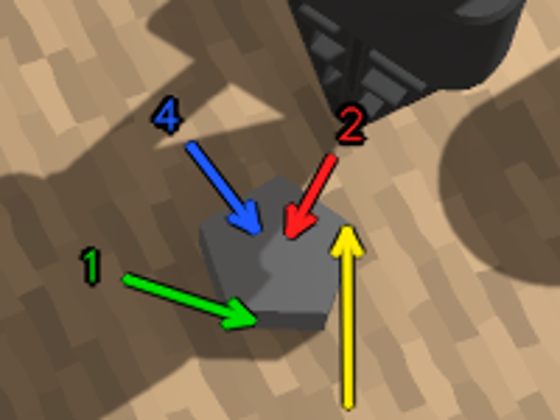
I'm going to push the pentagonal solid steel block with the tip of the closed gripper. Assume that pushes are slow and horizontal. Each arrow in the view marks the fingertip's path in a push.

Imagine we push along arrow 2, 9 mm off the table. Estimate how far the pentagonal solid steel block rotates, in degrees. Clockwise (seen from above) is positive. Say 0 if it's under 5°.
0
